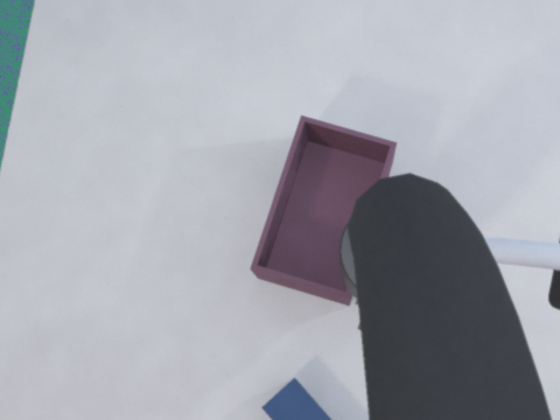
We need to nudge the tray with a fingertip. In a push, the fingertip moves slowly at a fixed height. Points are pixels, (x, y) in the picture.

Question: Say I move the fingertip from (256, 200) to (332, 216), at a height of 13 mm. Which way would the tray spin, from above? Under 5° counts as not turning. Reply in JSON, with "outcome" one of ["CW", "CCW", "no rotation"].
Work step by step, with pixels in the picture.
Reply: In the picture, it goes mostly right.
The center of mass is at (326, 213).
The push's line passes through the center of mass.
Pushing right, through the center of mass, slides it with almost no turn.
Answer: {"outcome": "no rotation"}
